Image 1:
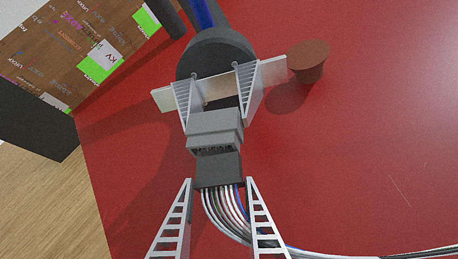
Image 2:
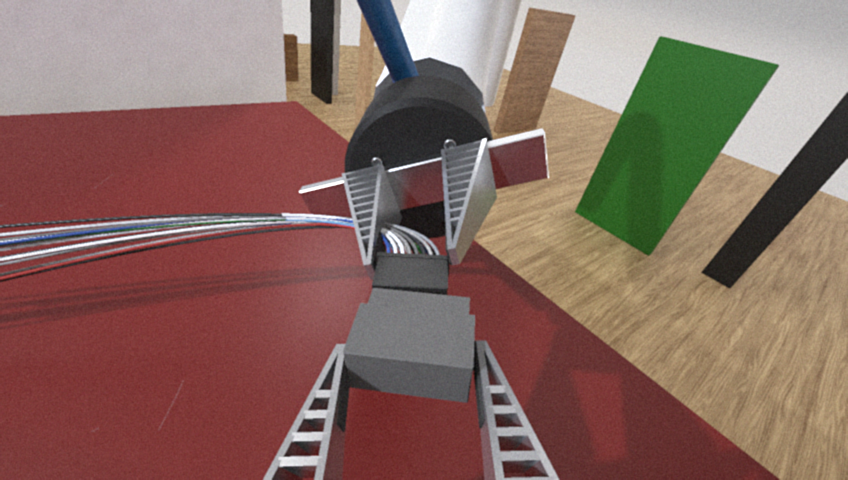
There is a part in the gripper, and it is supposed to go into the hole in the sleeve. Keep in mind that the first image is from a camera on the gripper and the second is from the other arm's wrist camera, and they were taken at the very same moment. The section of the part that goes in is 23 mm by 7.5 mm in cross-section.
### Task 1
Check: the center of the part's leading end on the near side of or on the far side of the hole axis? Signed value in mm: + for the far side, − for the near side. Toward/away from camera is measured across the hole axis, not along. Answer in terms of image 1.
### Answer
-1.3
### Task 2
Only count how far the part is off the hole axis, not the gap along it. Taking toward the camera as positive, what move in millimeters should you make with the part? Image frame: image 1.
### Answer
-1.3 mm
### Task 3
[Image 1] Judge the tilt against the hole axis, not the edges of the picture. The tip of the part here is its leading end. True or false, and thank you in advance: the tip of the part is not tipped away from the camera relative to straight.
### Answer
True
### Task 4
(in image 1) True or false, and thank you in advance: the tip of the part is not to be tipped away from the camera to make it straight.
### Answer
False
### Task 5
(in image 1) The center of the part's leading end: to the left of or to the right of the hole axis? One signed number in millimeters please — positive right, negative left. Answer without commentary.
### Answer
3.9
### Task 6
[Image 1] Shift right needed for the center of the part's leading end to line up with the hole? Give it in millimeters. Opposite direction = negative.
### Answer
-3.9
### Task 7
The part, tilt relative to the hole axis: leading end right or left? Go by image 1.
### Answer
left
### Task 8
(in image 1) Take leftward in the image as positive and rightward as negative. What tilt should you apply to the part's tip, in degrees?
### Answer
-6°
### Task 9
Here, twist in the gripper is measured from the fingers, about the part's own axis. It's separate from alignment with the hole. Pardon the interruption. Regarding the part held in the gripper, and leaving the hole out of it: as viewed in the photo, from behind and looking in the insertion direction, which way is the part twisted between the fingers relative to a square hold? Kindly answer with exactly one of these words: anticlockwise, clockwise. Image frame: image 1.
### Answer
anticlockwise
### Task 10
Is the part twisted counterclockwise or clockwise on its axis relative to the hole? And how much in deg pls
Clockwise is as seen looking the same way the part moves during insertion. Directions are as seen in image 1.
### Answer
counterclockwise, 1°
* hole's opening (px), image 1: (212, 150)
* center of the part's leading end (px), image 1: (219, 157)
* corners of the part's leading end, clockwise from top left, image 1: (196, 157), (237, 150), (241, 156), (202, 163)
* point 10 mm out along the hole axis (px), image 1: (210, 167)
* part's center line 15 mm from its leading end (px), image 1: (219, 184)
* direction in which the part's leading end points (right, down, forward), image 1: [-0.03, -0.83, 0.56]
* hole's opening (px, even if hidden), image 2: (420, 306)
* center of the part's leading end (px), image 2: (409, 295)
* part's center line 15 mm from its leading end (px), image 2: (413, 266)
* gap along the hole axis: 4.1 mm
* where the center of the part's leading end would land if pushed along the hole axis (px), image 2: (407, 305)
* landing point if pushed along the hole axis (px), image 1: (219, 150)
